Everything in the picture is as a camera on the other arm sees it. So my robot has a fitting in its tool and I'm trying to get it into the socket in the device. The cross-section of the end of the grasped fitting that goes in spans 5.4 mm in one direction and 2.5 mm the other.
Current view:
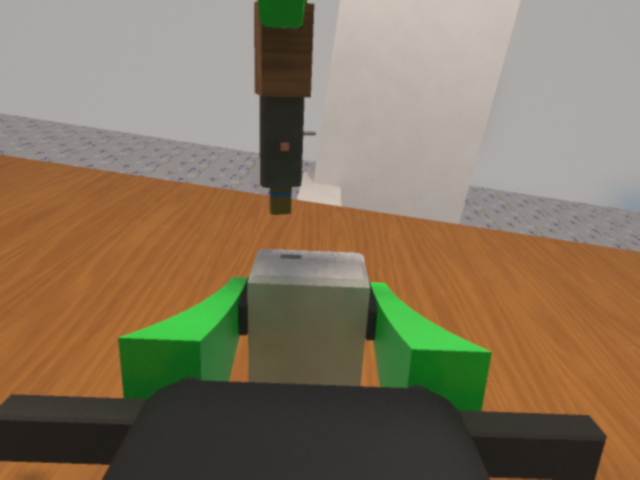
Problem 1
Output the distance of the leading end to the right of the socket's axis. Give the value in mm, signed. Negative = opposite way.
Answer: -3.0
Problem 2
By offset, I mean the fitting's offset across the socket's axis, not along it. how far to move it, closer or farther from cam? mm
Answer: closer, 2.6 mm
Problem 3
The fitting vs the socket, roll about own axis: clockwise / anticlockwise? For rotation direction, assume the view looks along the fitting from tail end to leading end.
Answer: anticlockwise
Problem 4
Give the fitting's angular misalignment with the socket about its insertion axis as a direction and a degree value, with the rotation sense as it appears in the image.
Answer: anticlockwise 18 deg
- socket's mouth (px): [291, 256]
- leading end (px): [280, 213]
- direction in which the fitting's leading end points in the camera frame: [-0.05, 0.93, 0.37]
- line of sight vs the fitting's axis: 71°
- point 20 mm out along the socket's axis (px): [293, 181]
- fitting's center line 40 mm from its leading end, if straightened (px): [283, 43]
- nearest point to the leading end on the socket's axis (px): [292, 216]
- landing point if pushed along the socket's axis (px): [279, 252]
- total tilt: 0°
